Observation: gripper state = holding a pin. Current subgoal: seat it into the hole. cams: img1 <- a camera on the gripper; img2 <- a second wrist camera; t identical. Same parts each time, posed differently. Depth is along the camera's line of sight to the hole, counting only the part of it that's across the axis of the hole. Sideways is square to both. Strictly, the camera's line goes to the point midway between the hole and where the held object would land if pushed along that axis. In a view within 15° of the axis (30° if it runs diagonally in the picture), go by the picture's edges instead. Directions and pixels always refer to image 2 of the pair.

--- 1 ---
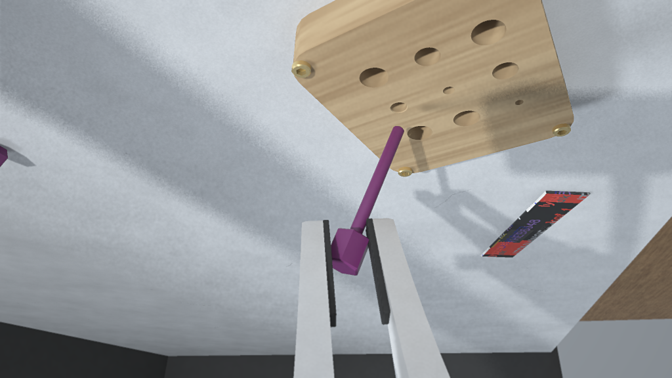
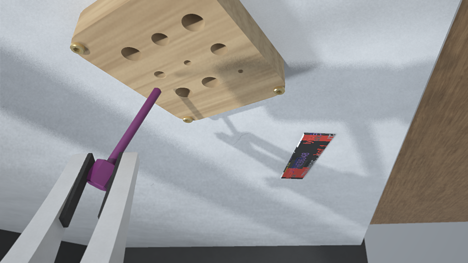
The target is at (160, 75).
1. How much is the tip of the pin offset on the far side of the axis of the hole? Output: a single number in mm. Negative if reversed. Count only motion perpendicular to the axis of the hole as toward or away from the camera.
1.1
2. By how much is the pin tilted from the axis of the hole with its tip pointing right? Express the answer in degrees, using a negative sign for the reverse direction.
20
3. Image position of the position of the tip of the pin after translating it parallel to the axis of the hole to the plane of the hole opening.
(160, 76)
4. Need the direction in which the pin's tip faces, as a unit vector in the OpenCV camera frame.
[0.38, -0.81, 0.45]

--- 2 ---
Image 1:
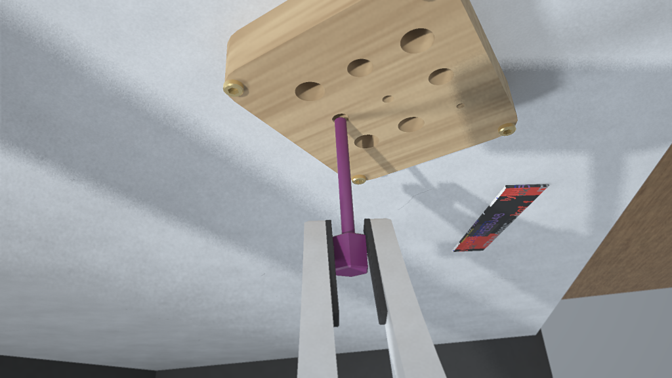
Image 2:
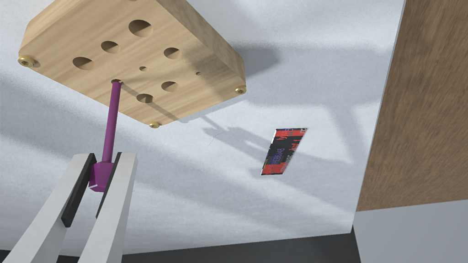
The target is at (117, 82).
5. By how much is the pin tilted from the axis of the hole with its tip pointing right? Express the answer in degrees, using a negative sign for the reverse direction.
0
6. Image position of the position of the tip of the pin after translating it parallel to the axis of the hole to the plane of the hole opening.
(117, 82)
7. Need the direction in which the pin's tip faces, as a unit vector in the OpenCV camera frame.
[-0.06, -0.90, 0.44]

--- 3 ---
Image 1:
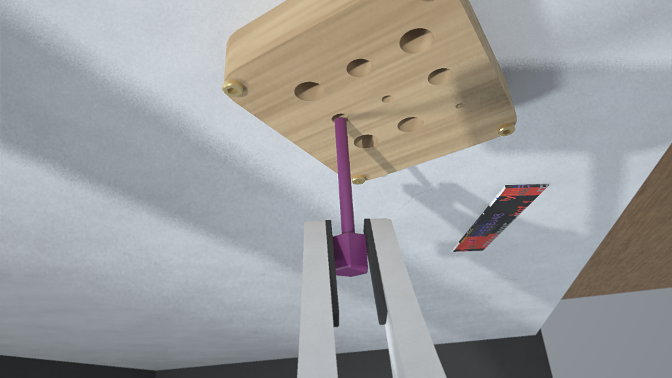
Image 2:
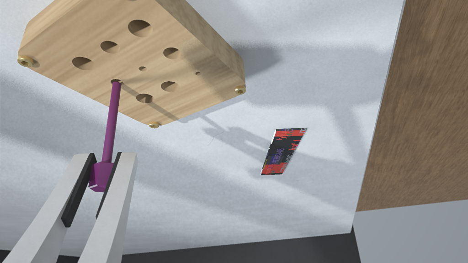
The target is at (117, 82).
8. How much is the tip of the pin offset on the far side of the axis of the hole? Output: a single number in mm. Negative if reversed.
0.0
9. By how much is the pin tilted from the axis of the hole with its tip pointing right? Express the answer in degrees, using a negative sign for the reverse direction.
0
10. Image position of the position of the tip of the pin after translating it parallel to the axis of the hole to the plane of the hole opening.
(117, 82)
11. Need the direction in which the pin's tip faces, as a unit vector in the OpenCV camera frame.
[-0.06, -0.90, 0.44]

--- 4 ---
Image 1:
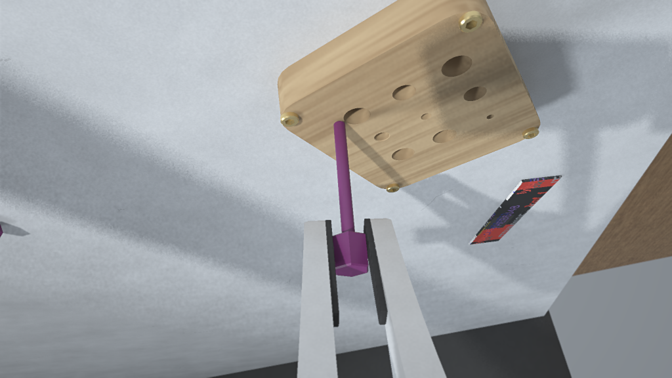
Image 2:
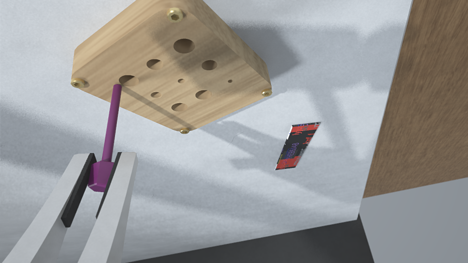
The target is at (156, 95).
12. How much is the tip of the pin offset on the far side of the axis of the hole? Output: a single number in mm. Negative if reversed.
-8.6
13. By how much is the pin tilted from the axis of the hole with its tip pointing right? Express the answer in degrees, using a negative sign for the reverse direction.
5
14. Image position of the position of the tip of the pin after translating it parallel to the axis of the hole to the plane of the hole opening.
(117, 85)
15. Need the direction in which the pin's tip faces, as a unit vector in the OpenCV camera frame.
[-0.06, -0.87, 0.49]

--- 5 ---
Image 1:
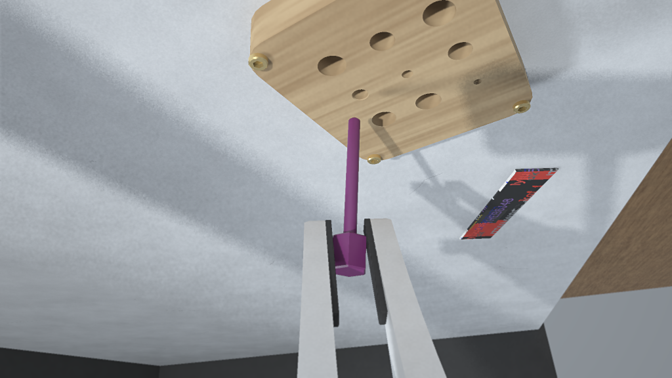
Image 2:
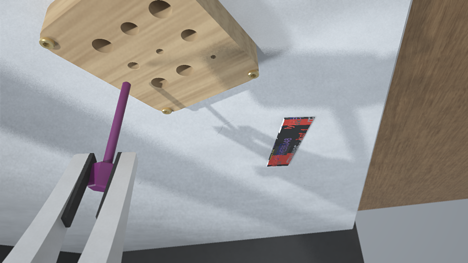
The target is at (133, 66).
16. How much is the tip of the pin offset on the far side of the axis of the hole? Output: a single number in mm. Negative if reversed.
2.0
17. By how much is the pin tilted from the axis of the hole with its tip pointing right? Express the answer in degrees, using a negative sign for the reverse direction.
6
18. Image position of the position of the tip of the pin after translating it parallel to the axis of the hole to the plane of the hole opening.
(128, 67)
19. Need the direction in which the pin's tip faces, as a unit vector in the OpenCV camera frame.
[0.05, -0.89, 0.45]
